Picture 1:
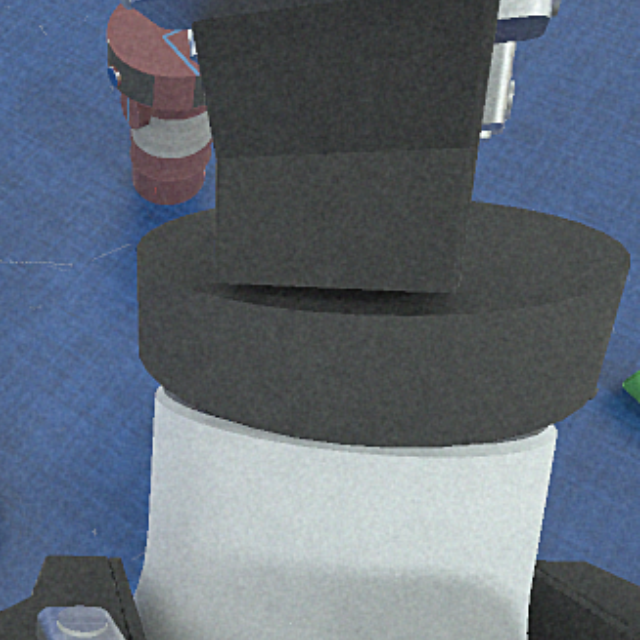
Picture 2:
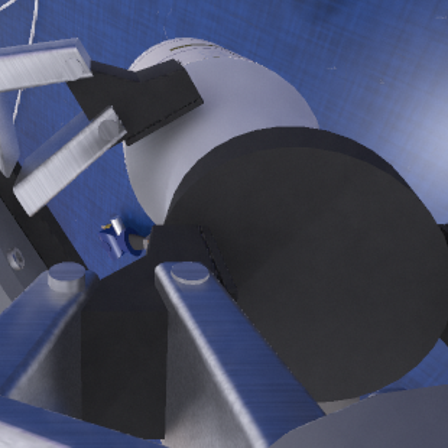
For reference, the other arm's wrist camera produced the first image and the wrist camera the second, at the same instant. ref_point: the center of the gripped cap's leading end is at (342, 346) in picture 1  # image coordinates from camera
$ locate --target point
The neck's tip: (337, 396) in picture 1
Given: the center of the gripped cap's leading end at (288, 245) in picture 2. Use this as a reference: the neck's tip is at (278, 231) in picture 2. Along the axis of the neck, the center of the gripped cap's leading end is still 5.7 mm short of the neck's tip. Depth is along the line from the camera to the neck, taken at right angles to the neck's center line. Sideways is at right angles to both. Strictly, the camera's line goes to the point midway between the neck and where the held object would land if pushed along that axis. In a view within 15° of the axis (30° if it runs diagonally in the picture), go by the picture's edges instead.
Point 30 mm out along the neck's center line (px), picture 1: (367, 114)
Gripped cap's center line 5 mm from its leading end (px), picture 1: (347, 303)
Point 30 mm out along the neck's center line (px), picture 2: (351, 329)
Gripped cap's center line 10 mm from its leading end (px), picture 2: (294, 275)
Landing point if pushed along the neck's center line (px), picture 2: (278, 231)
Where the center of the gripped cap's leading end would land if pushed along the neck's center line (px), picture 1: (337, 396)
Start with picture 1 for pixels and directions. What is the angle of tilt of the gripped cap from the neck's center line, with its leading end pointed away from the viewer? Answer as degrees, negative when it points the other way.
15
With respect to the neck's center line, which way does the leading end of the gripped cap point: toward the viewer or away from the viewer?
Away
